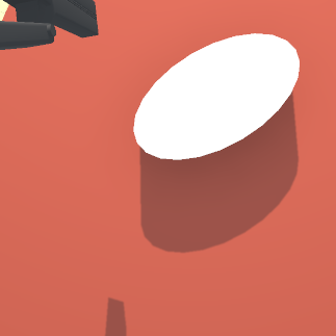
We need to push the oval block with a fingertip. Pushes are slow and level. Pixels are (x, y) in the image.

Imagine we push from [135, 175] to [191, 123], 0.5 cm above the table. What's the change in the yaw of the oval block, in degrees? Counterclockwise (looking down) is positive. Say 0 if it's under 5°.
0
